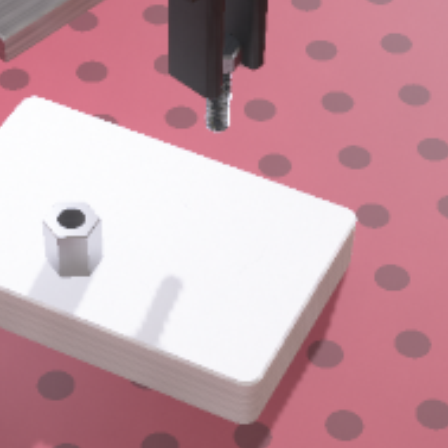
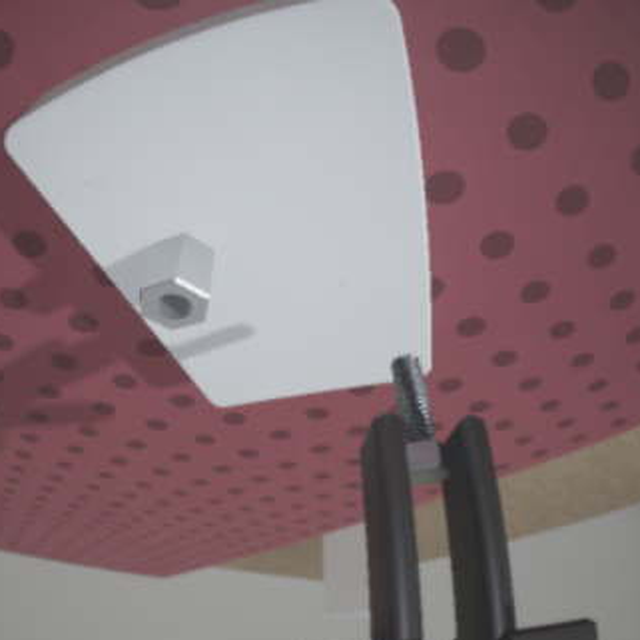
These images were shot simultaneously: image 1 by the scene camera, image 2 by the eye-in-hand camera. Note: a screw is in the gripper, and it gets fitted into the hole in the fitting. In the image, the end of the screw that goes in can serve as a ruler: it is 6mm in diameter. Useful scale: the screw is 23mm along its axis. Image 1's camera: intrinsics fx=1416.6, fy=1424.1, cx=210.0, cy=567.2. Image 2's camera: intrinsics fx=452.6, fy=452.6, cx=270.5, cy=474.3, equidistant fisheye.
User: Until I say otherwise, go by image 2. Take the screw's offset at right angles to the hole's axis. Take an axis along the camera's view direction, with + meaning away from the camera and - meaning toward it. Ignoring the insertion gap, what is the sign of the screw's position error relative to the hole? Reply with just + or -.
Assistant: +
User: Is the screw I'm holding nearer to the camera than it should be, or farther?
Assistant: It's farther than it should be.
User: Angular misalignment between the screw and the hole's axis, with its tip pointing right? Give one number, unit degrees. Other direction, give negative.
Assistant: 0
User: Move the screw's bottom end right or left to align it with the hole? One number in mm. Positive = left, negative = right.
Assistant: 42.3
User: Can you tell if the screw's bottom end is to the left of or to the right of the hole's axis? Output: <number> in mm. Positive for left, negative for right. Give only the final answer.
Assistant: -42.3
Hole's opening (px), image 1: [71, 218]
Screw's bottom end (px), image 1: [217, 124]
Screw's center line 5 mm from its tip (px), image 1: [217, 108]
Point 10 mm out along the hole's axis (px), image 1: [68, 187]
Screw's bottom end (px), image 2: [405, 362]
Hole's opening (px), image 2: [173, 307]
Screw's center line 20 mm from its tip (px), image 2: [422, 458]
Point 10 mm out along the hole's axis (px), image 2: [166, 350]
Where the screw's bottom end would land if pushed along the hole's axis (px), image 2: [400, 335]
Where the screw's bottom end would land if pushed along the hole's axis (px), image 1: [216, 145]
